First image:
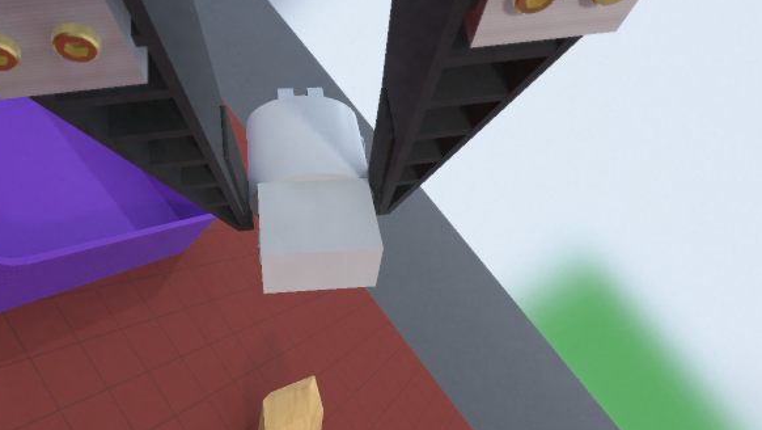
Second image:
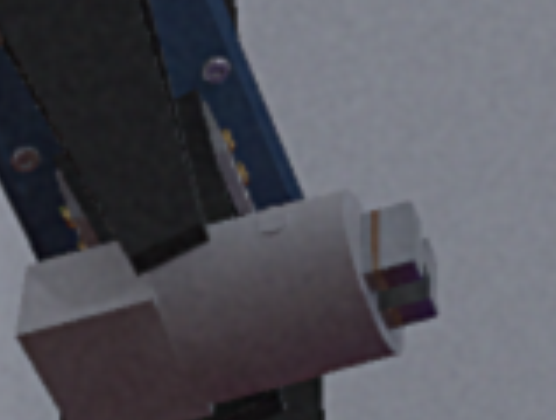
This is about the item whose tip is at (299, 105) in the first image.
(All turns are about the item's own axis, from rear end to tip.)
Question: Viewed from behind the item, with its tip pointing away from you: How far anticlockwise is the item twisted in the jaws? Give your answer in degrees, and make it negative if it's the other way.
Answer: -5.1

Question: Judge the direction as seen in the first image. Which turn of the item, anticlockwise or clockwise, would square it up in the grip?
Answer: anticlockwise

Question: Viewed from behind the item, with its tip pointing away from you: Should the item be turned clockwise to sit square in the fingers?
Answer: no
